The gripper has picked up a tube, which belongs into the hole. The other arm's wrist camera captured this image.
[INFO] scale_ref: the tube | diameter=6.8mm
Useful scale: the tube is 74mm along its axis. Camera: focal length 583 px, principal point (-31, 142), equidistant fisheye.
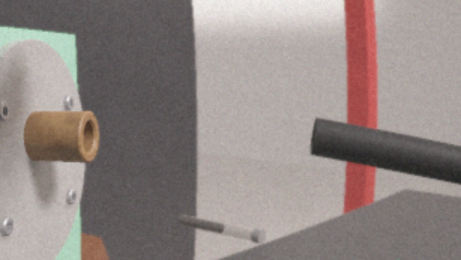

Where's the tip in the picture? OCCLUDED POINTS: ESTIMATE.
(313, 136)

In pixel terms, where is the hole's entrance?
(90, 137)

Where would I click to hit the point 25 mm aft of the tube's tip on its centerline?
(437, 160)

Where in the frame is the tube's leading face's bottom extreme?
(310, 154)

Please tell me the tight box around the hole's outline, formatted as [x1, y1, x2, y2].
[83, 121, 95, 152]

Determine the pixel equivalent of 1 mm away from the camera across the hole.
1.7

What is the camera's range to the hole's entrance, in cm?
13.5 cm

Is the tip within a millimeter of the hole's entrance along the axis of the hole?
No

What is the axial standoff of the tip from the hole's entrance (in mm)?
51 mm

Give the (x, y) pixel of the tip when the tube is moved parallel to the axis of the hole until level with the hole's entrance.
(63, 131)

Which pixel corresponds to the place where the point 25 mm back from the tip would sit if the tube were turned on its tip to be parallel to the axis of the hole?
(443, 139)

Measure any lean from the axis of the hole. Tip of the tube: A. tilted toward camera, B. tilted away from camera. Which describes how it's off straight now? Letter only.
A

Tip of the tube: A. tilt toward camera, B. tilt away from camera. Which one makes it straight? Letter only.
B

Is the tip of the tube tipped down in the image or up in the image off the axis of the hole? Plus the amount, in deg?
Up, 9°

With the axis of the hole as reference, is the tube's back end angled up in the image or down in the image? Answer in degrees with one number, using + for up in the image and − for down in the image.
-9

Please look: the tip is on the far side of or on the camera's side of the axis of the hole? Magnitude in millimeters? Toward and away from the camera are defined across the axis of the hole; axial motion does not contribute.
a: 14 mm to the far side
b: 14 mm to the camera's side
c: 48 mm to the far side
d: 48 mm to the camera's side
b
